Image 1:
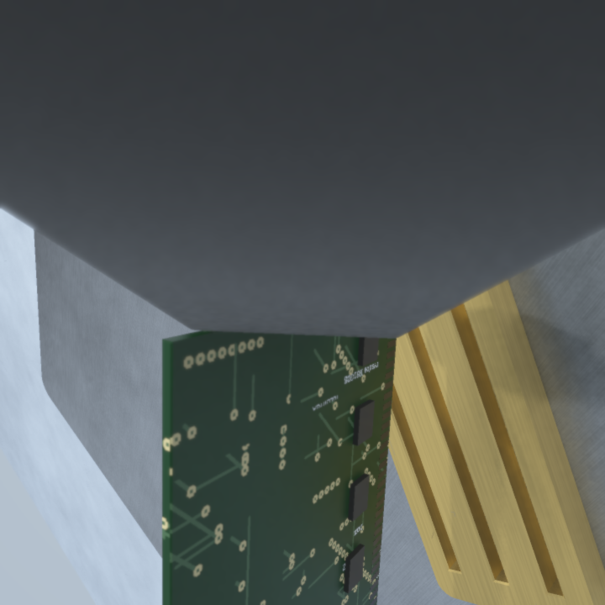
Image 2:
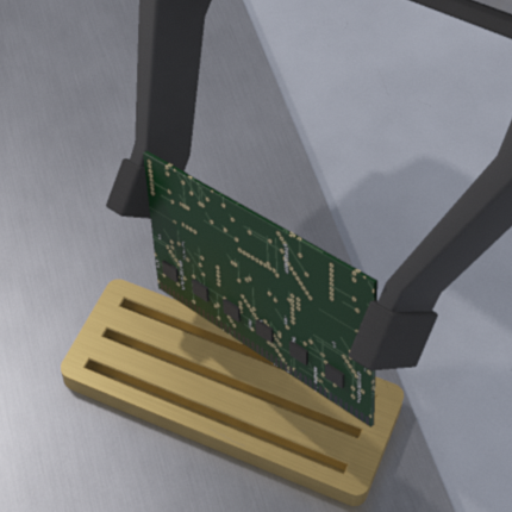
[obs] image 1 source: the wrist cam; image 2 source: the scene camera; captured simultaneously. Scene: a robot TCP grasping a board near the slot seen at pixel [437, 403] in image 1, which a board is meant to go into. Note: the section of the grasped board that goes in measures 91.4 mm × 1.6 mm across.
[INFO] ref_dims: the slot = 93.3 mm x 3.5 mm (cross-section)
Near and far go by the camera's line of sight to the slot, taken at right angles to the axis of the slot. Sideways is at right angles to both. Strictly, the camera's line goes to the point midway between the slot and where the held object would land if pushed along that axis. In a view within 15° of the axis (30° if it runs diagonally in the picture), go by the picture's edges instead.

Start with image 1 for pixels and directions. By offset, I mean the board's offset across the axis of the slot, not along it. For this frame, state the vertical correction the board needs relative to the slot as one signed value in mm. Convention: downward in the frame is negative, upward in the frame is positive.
+9 mm
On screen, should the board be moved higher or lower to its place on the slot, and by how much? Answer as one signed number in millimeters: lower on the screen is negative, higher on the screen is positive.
+9 mm
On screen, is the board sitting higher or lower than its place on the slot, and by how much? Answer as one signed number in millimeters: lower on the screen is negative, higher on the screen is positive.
-9 mm
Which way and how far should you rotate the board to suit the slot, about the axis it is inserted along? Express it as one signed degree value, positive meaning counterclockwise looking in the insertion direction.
+20°
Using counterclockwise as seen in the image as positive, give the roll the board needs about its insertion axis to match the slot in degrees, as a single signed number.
20
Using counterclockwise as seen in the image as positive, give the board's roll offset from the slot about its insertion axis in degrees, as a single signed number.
-20
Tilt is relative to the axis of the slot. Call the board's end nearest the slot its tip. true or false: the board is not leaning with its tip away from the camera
false
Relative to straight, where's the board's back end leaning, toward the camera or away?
It's leaning toward the camera.
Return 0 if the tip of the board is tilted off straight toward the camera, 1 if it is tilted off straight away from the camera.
1
